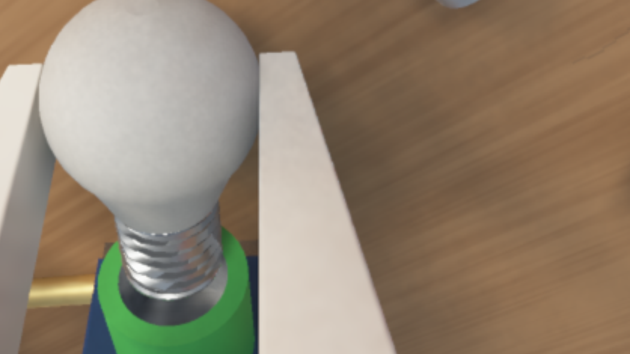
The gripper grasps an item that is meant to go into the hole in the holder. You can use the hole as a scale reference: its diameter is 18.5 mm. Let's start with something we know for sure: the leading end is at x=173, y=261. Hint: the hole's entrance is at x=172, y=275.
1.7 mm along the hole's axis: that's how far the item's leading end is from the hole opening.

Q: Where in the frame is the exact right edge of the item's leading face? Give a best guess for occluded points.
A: x=217, y=251
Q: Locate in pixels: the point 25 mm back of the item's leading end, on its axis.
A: x=159, y=154
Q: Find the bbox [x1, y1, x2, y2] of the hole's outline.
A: [117, 230, 227, 325]
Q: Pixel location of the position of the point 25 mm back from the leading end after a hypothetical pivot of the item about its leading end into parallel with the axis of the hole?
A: x=153, y=165
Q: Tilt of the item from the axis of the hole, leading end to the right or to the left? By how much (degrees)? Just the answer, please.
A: 3° left
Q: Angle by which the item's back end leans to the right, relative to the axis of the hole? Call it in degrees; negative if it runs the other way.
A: +3
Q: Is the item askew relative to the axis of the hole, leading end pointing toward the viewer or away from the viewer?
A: Toward
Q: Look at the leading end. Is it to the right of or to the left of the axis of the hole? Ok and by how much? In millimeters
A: 0.5 mm right
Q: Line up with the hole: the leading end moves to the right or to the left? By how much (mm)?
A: 0.5 mm left
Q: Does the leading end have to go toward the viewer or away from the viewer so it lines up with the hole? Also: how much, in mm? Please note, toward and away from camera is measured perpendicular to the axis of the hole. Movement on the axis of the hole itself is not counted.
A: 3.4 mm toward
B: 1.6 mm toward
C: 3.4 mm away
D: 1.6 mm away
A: B
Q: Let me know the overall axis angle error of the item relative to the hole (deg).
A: 5
